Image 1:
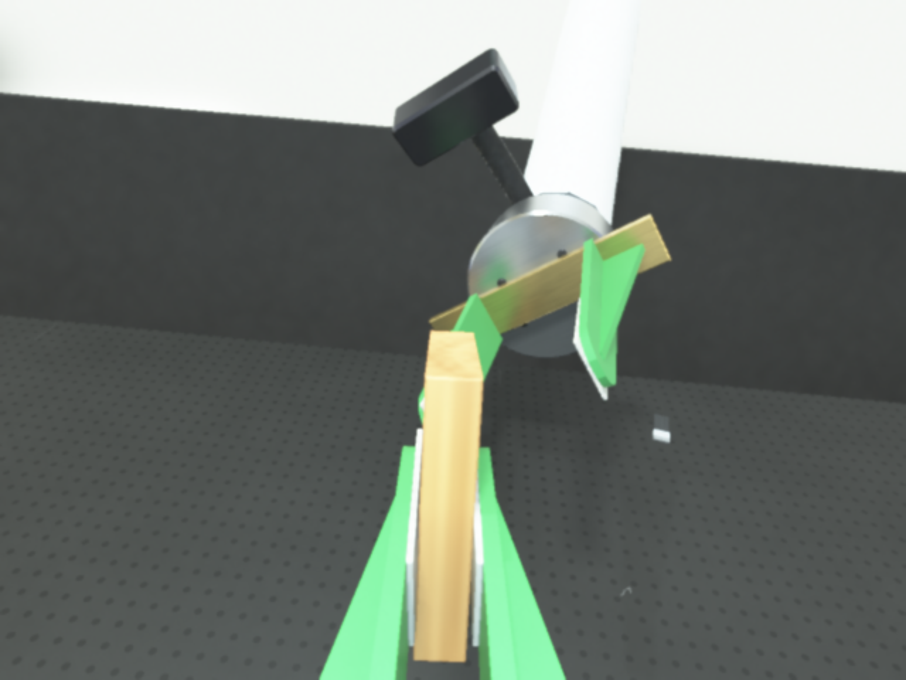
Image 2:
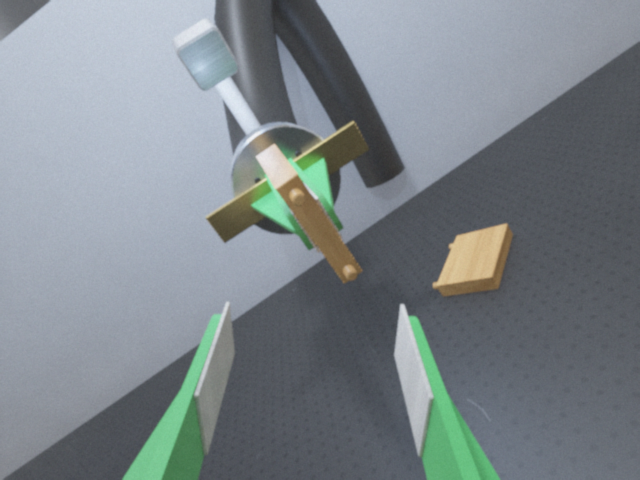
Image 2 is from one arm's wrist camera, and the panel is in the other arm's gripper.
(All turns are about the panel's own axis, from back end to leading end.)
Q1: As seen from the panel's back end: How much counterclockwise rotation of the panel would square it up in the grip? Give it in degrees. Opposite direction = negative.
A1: 2

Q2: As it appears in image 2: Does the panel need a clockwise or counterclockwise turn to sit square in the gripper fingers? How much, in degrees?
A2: 2° clockwise

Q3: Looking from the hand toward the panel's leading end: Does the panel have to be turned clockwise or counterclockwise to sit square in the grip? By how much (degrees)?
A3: 2° counterclockwise

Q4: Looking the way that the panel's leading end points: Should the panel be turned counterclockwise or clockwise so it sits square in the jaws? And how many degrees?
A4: 2° counterclockwise
